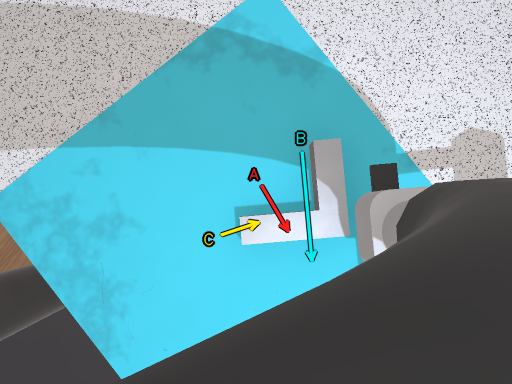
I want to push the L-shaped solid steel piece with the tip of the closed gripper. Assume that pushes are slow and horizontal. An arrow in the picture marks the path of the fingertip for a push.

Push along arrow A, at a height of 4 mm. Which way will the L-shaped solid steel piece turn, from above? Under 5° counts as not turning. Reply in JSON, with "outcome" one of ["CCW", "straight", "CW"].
{"outcome": "CCW"}
